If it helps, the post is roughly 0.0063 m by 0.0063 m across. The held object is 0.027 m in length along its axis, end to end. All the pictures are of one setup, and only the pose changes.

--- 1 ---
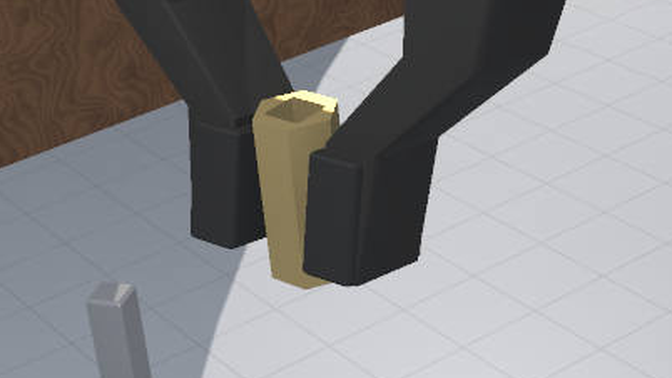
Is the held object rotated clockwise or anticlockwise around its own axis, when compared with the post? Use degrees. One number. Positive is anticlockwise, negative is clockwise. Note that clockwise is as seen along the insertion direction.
-21
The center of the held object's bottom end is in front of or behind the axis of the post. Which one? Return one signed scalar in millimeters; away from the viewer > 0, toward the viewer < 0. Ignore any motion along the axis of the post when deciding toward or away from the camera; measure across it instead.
-11.3
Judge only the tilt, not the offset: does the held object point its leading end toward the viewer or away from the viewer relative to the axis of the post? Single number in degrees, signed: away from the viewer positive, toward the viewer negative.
0
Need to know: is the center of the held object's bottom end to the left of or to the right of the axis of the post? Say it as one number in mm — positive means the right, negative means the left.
32.2
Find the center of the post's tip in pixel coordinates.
(110, 291)
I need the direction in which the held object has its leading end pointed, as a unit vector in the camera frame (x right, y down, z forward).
[0.08, 0.86, 0.51]

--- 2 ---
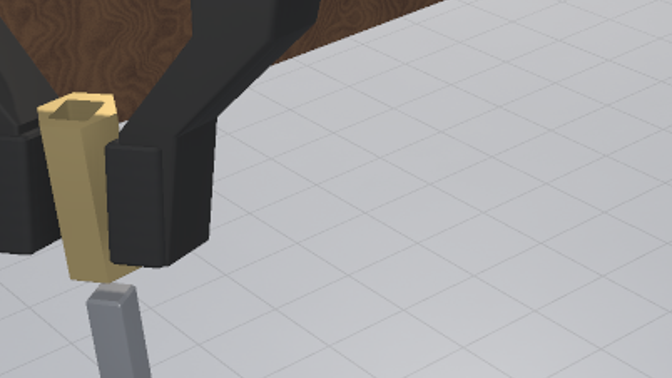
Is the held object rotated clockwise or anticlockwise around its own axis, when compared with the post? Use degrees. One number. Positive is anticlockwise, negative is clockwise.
0
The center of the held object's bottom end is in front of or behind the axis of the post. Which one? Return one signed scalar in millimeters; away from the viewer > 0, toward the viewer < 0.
0.0
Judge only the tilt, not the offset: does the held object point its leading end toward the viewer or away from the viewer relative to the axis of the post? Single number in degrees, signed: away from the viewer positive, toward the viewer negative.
0
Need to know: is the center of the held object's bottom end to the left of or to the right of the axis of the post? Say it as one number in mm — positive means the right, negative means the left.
0.0
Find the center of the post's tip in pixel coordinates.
(110, 291)
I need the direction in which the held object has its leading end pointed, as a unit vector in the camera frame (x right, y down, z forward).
[0.08, 0.86, 0.51]
